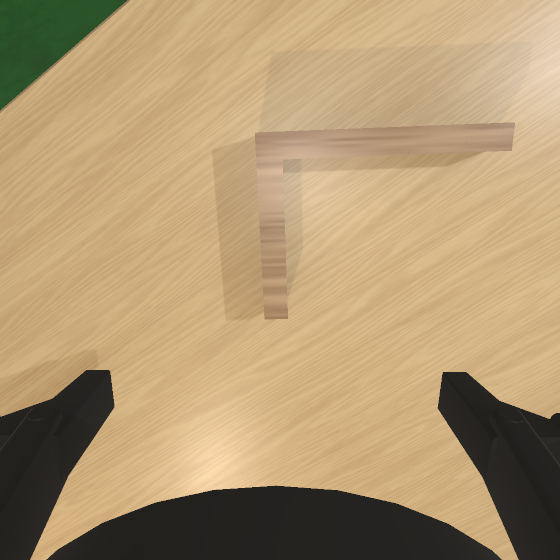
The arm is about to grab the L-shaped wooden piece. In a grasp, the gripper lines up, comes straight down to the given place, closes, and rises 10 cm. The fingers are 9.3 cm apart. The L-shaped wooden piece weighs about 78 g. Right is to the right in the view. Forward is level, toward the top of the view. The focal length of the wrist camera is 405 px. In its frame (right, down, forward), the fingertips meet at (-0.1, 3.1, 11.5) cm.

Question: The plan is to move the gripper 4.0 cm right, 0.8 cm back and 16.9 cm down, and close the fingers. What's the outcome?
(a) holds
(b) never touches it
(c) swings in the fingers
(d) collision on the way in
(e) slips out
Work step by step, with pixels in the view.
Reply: Open fingertips: (268, 265) and (403, 266)
Their height above the table: 1.3 cm
Way in: a finger hits the L-shaped wooden piece at (262, 281).
Answer: d

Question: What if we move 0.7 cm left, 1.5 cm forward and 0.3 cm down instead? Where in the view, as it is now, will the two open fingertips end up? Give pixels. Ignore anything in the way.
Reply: (84, 336) and (415, 338)

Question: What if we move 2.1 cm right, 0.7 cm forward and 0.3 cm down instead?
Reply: (187, 360) and (511, 362)

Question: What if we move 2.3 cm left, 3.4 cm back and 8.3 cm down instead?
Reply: (138, 358) and (323, 359)
